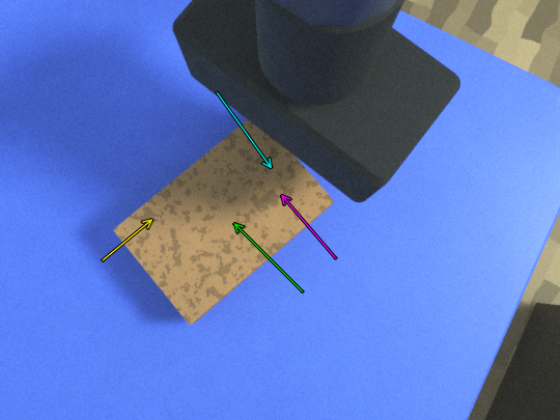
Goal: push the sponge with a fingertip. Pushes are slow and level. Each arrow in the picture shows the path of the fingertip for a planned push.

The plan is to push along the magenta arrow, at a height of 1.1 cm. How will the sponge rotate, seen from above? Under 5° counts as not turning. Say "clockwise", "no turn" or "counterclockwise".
counterclockwise
